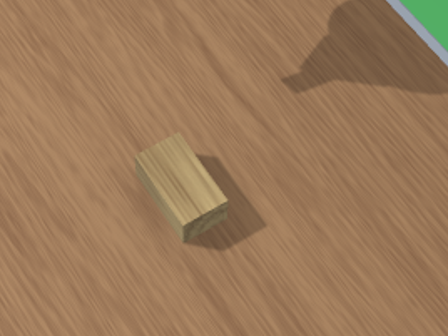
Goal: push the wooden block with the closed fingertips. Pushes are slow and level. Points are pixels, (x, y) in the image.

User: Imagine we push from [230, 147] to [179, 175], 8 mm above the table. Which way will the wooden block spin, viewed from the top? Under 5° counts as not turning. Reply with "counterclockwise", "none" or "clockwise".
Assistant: counterclockwise
